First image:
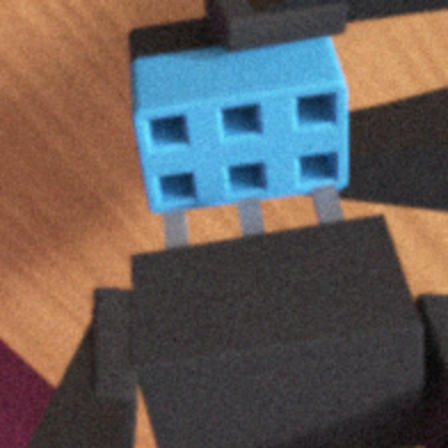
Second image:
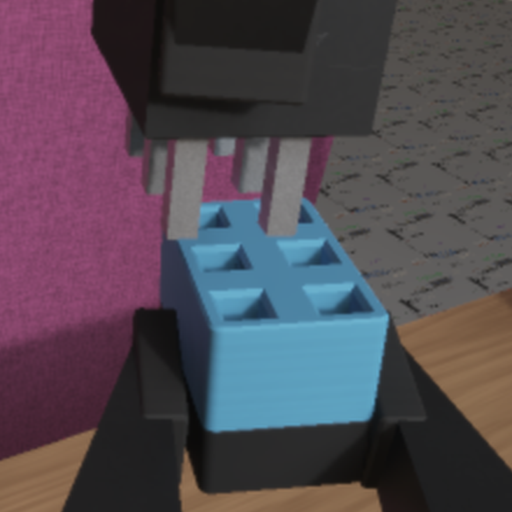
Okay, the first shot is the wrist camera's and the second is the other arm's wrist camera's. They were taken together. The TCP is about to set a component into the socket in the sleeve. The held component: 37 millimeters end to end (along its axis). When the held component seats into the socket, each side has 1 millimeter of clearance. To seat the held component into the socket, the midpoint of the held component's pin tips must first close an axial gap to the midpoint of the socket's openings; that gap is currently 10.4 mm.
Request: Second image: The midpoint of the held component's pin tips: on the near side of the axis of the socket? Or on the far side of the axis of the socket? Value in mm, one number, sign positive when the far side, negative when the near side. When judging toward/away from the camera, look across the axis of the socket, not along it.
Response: -2.2

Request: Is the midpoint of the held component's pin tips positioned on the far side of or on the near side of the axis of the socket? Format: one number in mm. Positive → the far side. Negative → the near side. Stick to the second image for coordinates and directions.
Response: -2.2

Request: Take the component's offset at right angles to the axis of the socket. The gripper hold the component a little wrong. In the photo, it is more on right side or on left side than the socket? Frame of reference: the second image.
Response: Left side

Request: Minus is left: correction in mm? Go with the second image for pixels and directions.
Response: 8.7 mm

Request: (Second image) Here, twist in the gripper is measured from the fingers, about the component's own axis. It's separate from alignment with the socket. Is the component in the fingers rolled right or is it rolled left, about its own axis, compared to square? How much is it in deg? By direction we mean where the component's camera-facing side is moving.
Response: 13° right

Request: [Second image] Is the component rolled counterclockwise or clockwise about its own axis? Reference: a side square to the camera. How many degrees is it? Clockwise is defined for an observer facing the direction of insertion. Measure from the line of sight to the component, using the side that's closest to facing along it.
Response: 17° counterclockwise

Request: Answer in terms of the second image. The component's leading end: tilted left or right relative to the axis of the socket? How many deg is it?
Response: 3° left

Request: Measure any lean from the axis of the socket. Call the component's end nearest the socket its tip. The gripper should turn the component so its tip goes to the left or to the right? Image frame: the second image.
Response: So the tip goes to the right.

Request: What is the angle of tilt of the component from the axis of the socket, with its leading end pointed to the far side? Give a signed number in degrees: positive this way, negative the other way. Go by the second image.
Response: -1

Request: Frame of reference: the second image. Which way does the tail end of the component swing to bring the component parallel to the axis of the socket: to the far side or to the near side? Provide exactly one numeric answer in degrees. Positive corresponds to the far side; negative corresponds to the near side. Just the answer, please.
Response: -1

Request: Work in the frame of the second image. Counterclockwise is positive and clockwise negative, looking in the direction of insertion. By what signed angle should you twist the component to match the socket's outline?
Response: -2°

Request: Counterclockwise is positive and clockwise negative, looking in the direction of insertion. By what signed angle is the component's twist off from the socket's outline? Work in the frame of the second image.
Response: +2°
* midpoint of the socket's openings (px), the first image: (243, 152)
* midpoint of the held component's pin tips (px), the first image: (252, 234)
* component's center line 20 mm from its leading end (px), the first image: (268, 320)
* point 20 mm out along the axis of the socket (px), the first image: (257, 233)
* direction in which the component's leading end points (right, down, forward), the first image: [0.00, -0.64, 0.77]
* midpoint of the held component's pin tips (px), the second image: (202, 187)
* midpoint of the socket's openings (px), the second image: (265, 255)
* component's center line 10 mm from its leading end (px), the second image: (210, 114)
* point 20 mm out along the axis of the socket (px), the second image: (278, 115)
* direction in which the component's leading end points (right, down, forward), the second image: [-0.04, 0.88, 0.48]
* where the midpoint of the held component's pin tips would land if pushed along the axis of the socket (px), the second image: (198, 258)
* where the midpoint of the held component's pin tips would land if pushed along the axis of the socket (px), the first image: (245, 193)
